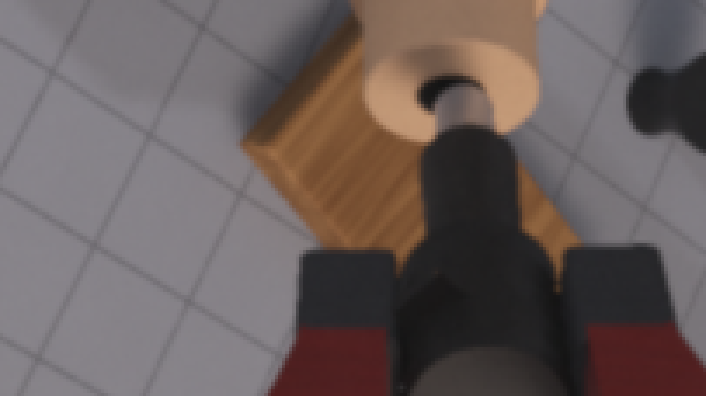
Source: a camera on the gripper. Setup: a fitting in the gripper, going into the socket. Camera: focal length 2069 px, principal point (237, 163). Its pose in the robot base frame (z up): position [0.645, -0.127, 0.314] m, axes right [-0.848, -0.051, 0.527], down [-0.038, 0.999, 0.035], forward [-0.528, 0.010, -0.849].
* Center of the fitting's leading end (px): (463, 110)
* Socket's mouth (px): (451, 96)
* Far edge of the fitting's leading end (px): (464, 136)
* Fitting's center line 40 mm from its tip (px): (480, 321)
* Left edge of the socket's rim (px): (418, 97)
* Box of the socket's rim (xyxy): [418, 76, 484, 115]
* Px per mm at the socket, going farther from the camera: 5.8
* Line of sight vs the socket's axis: 53.2°
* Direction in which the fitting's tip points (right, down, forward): [0.06, -0.47, 0.88]
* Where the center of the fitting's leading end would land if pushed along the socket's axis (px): (463, 86)

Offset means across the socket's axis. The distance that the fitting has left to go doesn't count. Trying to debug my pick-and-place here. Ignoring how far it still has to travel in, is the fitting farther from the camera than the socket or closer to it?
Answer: Closer

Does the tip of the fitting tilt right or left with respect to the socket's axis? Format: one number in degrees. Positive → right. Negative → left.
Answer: -1.3

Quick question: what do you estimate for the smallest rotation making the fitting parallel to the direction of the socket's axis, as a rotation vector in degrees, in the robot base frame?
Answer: [-22, -1, 16]

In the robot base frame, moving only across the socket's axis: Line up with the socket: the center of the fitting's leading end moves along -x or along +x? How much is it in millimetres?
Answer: +x, 0.1 mm

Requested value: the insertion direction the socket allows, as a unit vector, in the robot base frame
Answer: [-0.31, -0.81, -0.49]

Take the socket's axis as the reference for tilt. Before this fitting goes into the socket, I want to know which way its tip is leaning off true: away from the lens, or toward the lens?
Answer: Away from the lens

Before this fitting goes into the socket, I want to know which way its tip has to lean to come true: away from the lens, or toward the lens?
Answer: Toward the lens

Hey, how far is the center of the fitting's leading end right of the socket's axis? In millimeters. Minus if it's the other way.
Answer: +1.2

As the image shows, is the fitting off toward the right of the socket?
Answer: Yes
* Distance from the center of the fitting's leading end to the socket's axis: 2.1 mm
